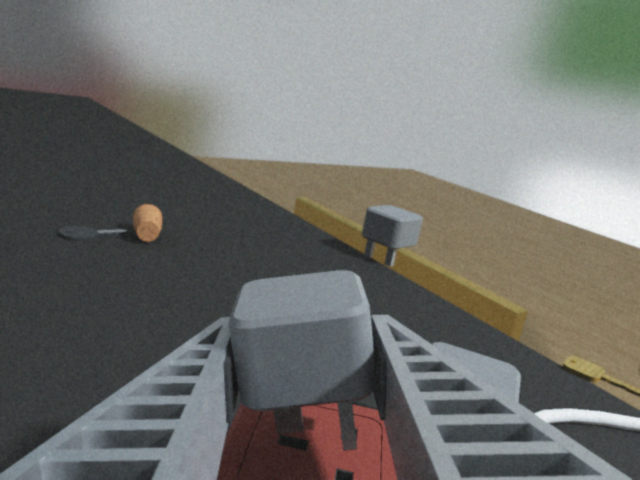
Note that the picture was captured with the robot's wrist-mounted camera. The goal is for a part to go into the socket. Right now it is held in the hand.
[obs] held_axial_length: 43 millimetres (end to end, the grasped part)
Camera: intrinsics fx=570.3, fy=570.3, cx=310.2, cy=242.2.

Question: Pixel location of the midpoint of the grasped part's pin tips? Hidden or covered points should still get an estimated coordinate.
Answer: [315, 427]
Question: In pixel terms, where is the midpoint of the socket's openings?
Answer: [316, 447]
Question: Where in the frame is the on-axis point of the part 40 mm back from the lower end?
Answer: [299, 302]
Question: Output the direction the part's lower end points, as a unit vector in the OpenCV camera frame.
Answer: [0.11, 0.97, 0.23]
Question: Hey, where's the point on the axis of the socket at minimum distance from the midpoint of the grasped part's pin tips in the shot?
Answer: [321, 423]
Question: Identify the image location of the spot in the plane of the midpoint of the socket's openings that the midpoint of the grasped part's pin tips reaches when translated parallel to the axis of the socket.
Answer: [310, 451]
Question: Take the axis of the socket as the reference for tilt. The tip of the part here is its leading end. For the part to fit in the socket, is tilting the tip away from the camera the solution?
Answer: Yes
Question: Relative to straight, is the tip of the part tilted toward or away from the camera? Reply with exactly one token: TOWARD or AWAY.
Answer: TOWARD
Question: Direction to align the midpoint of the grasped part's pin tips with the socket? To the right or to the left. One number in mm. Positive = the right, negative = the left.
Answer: +2
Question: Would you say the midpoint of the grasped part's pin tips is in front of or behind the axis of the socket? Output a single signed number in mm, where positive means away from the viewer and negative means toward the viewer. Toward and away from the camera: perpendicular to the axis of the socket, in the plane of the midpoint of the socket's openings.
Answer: -2
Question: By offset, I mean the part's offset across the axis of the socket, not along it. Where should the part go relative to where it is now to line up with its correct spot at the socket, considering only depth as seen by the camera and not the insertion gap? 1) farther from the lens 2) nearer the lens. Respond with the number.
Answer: 1
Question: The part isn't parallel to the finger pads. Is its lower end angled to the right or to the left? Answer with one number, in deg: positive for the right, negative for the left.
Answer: +6
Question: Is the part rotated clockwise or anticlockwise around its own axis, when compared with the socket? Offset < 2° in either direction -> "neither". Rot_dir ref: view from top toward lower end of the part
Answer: Anticlockwise
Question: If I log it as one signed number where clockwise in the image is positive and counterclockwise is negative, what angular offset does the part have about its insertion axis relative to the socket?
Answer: -8°
